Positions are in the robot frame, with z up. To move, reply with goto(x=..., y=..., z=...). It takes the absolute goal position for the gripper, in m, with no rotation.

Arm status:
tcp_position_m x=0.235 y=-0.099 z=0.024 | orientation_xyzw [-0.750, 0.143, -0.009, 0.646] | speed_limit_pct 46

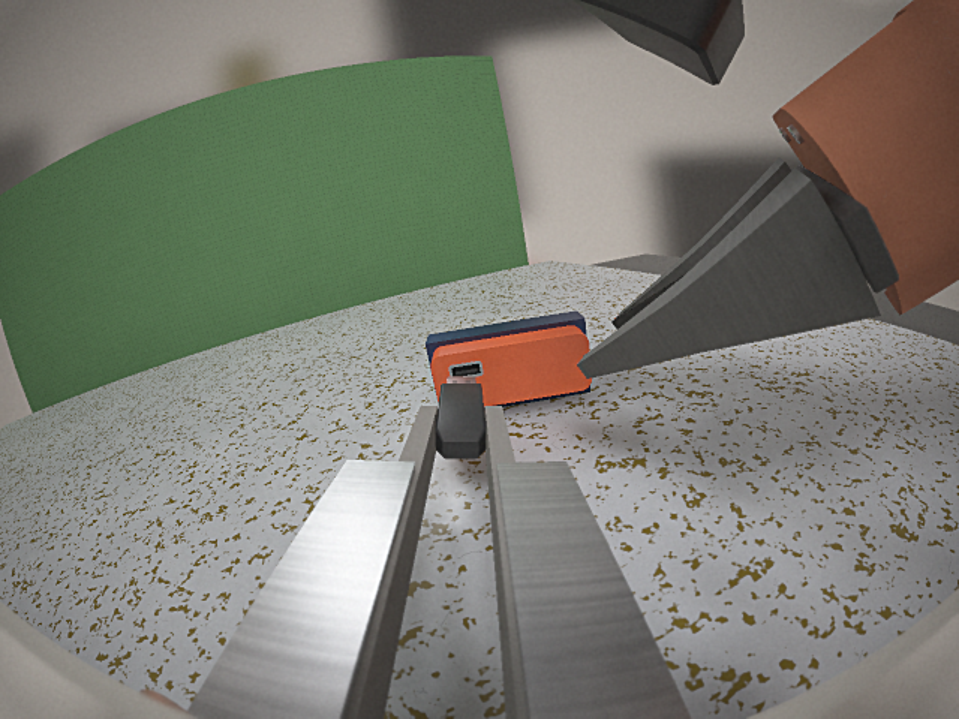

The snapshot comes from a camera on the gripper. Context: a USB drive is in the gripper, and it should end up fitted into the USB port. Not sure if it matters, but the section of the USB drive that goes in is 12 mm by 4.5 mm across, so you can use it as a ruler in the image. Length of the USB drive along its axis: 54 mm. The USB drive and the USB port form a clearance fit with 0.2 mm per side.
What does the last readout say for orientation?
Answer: [-0.750, 0.143, -0.009, 0.646]

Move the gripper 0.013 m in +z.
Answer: goto(x=0.235, y=-0.099, z=0.037)
